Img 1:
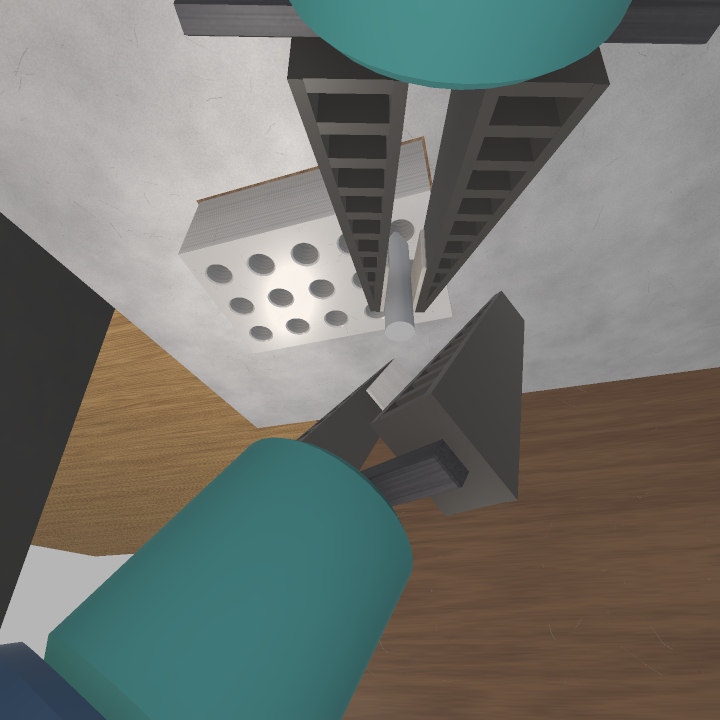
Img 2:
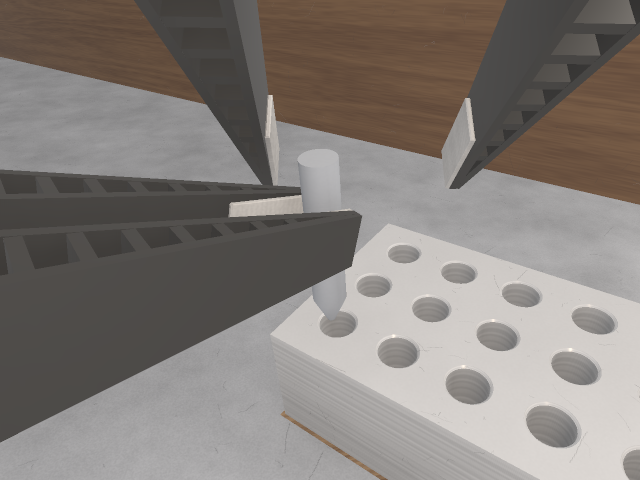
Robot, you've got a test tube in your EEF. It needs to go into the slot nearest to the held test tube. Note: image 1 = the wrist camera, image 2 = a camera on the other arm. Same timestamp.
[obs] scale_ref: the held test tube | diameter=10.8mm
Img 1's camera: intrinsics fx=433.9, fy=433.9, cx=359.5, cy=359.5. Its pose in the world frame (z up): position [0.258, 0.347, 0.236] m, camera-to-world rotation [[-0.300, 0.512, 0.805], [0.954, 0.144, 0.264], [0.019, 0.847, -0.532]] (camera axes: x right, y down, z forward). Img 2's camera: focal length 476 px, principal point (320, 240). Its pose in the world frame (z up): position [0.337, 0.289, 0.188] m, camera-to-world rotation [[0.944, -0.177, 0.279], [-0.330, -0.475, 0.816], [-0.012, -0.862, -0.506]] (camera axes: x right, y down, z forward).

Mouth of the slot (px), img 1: (400, 232)
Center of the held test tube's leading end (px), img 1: (395, 234)
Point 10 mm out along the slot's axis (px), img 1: (401, 245)
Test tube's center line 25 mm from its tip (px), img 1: (397, 270)
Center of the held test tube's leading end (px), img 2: (331, 317)
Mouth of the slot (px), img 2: (337, 322)
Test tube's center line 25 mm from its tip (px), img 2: (326, 258)
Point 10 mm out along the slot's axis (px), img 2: (335, 301)
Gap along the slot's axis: 8 mm
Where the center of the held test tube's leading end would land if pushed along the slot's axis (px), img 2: (332, 333)
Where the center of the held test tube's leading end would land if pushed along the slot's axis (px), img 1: (394, 223)

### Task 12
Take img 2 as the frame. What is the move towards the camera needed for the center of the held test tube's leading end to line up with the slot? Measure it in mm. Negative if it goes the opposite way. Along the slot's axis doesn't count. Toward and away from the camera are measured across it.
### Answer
-5

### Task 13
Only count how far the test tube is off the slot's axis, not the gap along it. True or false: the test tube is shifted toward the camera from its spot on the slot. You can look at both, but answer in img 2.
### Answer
True

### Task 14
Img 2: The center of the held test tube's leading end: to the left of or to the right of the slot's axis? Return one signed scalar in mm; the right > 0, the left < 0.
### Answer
-2

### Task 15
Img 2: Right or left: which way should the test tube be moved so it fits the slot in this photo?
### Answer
right

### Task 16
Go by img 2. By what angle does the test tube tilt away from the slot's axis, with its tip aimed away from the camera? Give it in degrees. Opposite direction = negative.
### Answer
1

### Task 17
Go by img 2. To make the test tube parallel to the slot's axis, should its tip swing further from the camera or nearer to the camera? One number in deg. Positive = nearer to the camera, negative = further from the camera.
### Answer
1
